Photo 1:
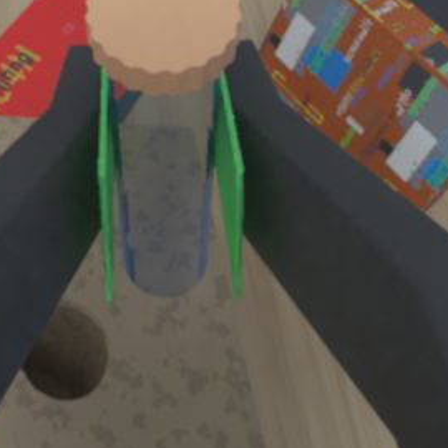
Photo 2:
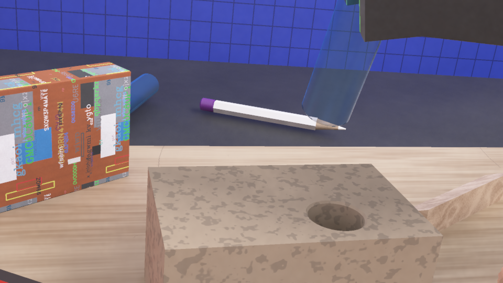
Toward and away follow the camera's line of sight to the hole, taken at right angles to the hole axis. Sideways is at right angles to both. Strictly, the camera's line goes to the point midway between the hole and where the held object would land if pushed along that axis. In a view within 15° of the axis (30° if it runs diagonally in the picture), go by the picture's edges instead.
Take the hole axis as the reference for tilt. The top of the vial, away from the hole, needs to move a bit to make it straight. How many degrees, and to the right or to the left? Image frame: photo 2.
11° to the left
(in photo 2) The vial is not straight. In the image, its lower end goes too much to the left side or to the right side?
left
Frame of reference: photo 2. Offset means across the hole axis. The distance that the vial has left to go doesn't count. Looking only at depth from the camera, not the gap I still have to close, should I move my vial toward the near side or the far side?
Toward the near side.
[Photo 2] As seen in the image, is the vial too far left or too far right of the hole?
Too far left
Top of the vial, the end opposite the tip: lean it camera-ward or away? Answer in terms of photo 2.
Away
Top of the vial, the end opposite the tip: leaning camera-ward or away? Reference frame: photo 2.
Camera-ward
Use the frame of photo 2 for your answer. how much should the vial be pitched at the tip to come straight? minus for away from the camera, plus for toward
+14°
